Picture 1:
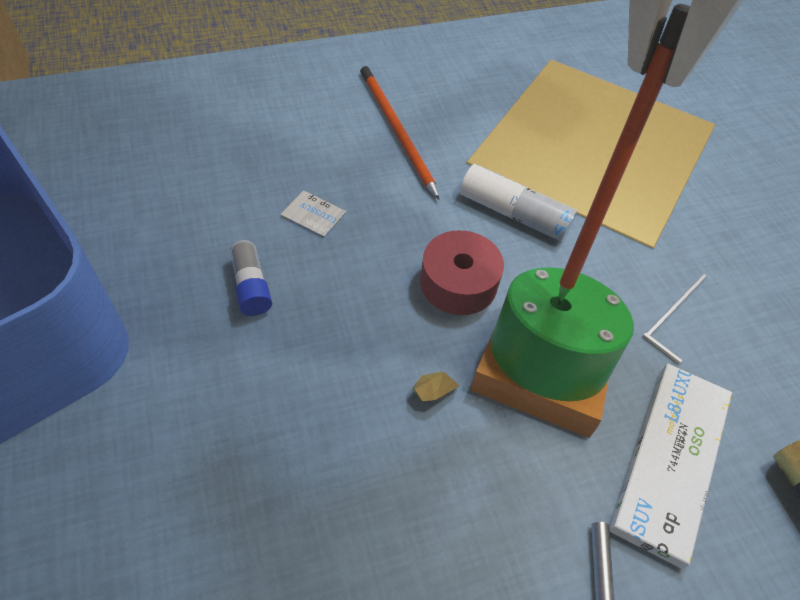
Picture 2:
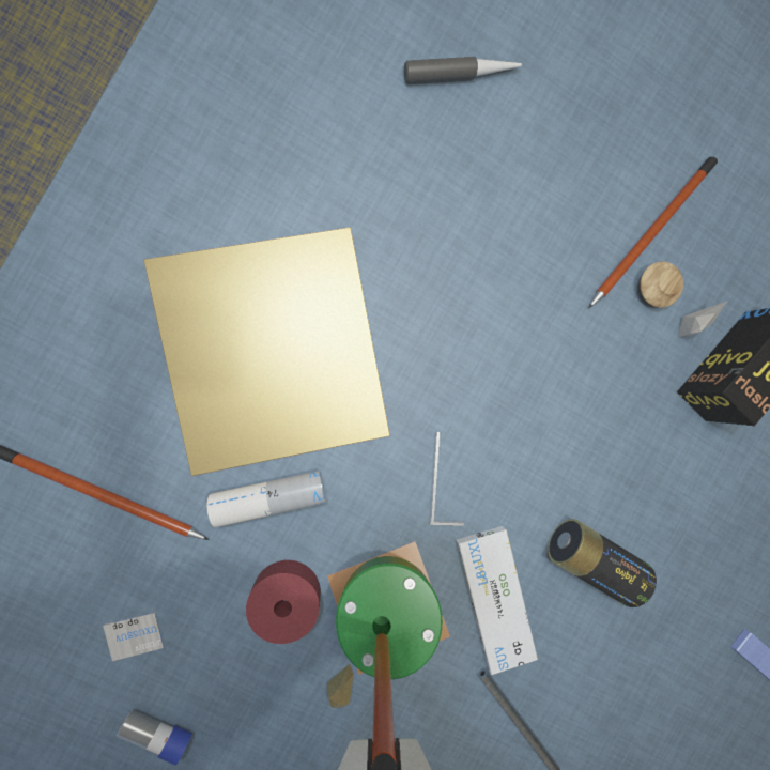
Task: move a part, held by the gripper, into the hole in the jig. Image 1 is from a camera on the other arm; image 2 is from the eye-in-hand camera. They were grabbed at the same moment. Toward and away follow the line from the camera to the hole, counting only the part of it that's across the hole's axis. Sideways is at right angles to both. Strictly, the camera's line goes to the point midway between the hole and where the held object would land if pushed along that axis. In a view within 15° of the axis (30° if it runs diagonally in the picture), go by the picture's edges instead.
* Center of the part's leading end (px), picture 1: (558, 304)
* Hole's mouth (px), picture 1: (560, 303)
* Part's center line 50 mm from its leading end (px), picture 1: (594, 218)
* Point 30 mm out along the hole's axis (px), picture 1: (581, 254)
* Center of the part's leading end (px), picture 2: (381, 633)
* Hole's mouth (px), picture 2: (381, 626)
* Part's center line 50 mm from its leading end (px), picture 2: (382, 667)
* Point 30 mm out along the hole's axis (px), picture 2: (381, 643)
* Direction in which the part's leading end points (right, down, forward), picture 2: [-0.01, 0.22, 0.98]
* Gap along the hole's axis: 1.2 mm
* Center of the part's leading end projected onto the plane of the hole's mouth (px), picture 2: (381, 632)
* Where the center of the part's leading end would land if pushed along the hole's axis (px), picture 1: (557, 306)

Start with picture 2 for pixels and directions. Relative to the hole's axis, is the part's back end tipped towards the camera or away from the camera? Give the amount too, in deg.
0.0°

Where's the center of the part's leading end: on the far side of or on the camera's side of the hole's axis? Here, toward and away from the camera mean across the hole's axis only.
Far side

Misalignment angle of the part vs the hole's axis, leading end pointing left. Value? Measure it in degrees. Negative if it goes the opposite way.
0.0
